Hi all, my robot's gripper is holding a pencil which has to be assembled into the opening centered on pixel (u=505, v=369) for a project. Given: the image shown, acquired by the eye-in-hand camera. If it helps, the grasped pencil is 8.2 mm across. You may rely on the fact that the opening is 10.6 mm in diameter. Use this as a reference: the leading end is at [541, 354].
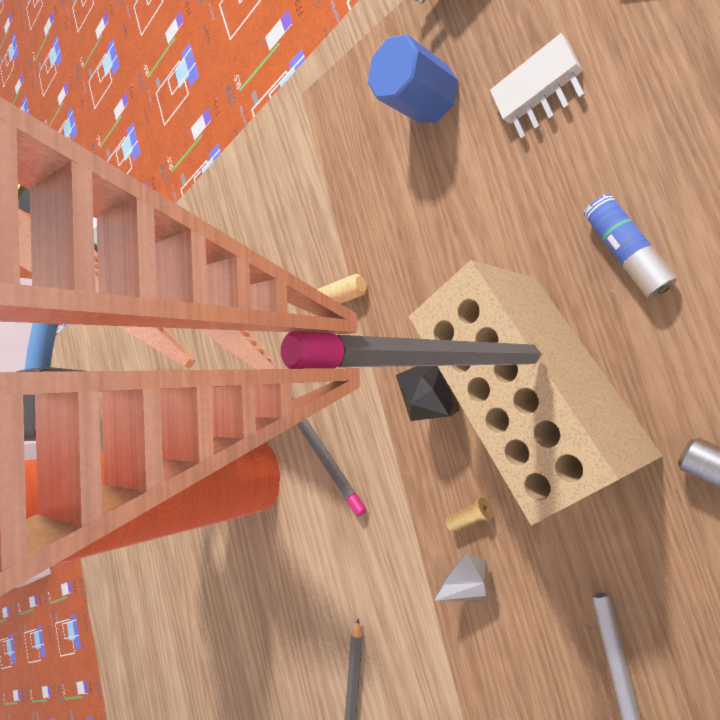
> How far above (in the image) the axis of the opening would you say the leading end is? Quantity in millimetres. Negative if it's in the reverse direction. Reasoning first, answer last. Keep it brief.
Leading end at [541, 354], opening at [505, 369]
Gap along the axis ≈ 0.2 mm
Pushed straight in, it lands at [541, 354]
Its miss has a component of 15.2 px toward the top of the picture
Scale that way ≈ 2.51 px/mm
Offset = 15.2 / 2.51 = 6.1 mm
Answer: +6.1

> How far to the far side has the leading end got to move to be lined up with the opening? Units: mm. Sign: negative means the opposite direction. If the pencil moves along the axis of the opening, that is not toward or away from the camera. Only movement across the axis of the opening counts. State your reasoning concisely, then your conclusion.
Leading end at [541, 354], opening at [505, 369]
Gap along the axis ≈ 0.2 mm
Pushed straight in, it lands at [541, 354]
Its miss has a component of 36.2 px to the near side
Scale that way ≈ 2.38 px/mm
Offset = 36.2 / 2.38 = 15.2 mm
Answer: +15.2

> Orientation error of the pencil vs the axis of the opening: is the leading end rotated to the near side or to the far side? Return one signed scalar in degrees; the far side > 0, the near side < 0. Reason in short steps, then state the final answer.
If it were straight, the pencil would be seen about 23° from end-on
It's seen about 22° from end-on
Its rear end leans 23 - 22 = 1° to the near side, so its leading end points to the far side
Answer: +1

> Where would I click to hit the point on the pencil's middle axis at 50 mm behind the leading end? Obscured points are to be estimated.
[479, 353]

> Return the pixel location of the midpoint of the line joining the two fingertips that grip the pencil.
[351, 350]

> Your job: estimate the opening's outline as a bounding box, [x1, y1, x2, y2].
[493, 357, 517, 382]

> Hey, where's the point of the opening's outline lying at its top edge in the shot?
[505, 357]

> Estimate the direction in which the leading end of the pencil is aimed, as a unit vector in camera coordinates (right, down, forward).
[0.64, 0.00, 0.76]

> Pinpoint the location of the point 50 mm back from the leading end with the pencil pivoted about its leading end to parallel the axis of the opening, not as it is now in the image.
[479, 353]

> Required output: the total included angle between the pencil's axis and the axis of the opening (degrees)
0°
